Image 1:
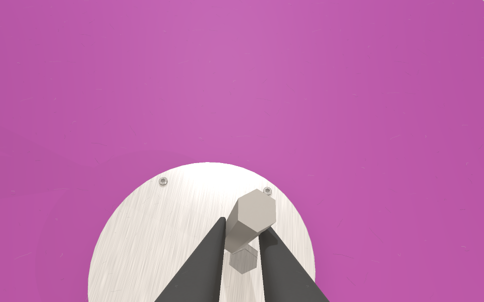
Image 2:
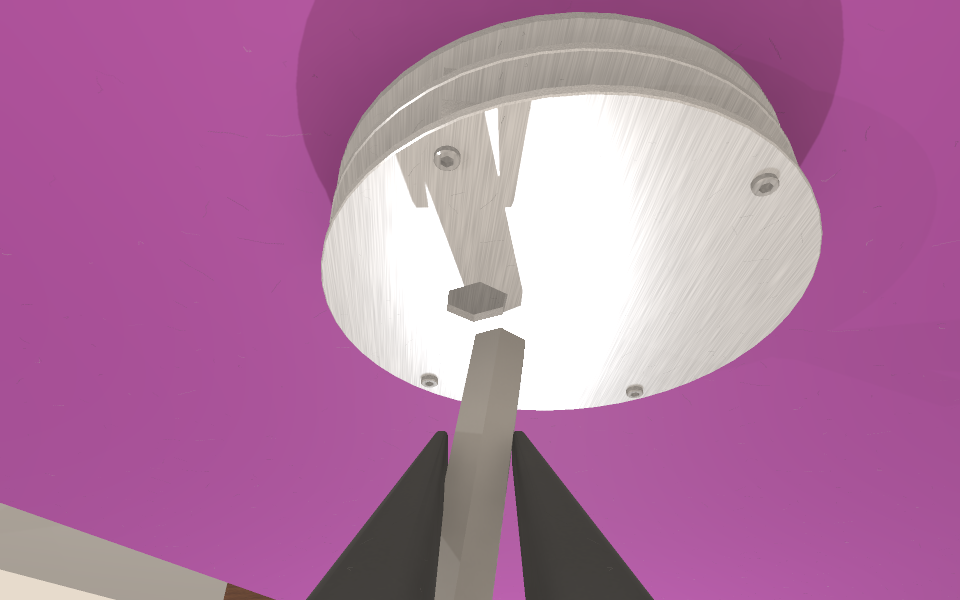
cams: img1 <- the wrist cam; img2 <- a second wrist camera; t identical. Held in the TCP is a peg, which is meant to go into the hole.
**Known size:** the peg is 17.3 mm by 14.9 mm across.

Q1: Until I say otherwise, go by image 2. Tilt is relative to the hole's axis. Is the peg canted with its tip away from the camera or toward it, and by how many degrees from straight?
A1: Tip away from the camera, 7°
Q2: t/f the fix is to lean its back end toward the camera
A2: false
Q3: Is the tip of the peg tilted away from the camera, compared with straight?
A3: Yes
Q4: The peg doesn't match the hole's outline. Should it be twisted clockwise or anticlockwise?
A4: clockwise
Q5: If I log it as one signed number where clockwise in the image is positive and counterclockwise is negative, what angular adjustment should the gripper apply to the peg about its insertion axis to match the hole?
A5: 6°
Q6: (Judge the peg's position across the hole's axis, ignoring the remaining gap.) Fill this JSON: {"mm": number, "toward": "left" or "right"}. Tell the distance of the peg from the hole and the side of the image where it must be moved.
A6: {"mm": 6.9, "toward": "left"}
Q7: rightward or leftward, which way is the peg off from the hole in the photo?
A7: rightward
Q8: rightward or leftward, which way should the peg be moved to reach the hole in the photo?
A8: leftward
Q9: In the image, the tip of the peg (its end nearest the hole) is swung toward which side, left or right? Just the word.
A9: right
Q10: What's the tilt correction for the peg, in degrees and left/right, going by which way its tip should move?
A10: 9° left
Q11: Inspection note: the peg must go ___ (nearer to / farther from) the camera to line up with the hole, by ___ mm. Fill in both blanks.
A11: Nearer to, 9.2 mm
